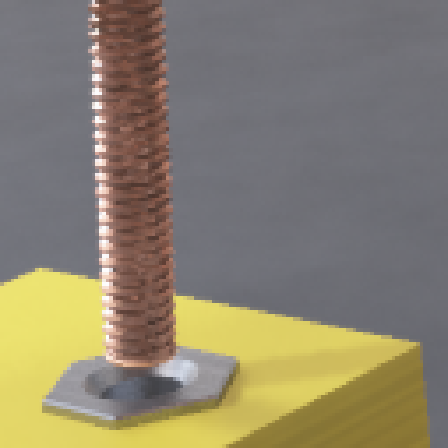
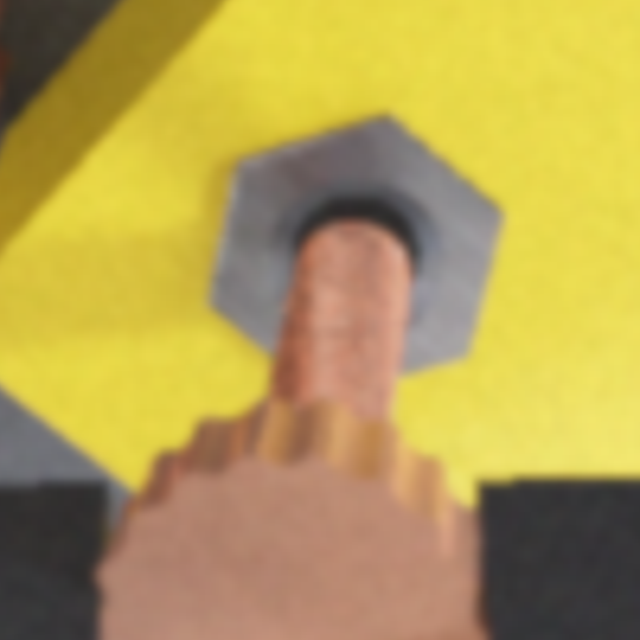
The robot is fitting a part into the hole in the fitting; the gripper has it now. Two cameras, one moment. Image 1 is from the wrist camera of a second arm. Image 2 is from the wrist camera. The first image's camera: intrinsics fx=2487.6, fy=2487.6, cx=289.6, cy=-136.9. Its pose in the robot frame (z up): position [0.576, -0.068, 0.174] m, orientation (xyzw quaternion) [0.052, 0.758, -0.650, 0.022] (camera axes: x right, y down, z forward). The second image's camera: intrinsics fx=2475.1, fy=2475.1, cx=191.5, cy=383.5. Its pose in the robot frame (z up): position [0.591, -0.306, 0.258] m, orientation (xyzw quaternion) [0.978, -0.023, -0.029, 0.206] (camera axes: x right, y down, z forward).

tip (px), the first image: [141, 355]
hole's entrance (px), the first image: [141, 377]
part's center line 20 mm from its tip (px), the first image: [135, 210]
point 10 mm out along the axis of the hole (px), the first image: [132, 305]
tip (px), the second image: [352, 276]
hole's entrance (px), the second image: [355, 263]
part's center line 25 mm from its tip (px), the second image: [332, 385]
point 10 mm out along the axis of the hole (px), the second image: [357, 307]
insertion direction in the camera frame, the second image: [0.05, -0.40, 0.91]
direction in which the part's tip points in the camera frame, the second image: [0.12, -0.37, 0.92]
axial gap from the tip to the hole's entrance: 3.1 mm
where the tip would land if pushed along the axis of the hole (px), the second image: [351, 263]
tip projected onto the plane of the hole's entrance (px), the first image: [143, 377]
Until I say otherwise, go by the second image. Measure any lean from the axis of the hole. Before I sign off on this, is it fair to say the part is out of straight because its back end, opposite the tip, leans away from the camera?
No
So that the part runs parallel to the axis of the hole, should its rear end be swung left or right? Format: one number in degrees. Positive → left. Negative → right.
-4
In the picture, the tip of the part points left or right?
right
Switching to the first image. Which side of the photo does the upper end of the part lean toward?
The right.
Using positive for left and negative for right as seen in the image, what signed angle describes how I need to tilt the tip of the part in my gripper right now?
-4°
